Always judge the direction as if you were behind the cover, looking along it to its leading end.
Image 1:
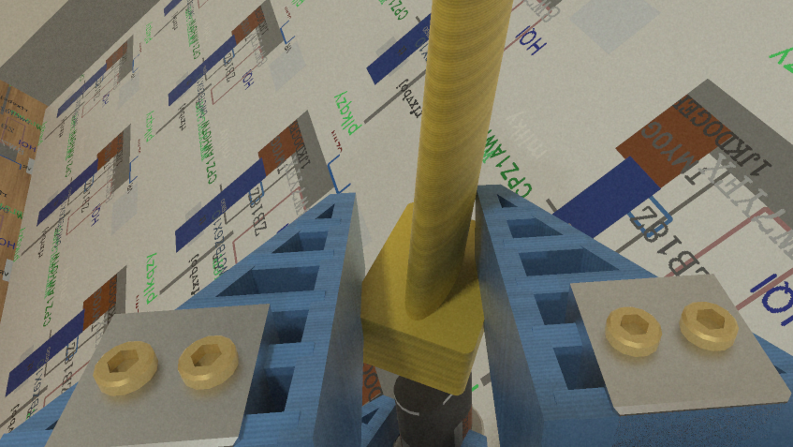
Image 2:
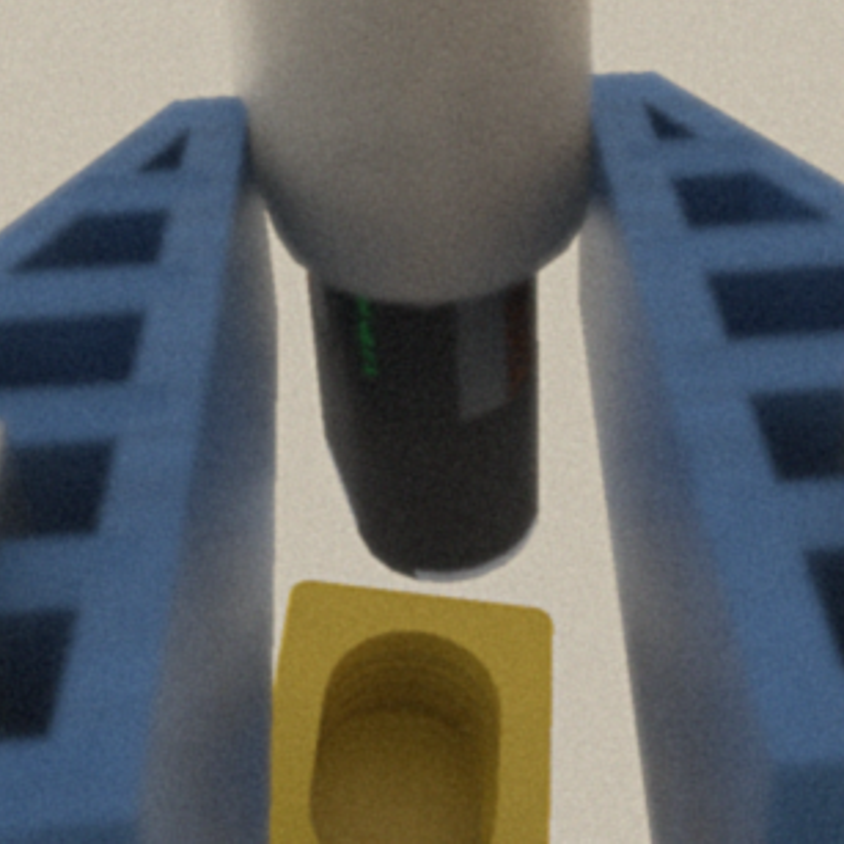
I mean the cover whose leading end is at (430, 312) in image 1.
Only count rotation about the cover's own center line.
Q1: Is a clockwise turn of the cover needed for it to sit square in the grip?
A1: No

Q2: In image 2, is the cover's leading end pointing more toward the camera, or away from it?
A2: Toward
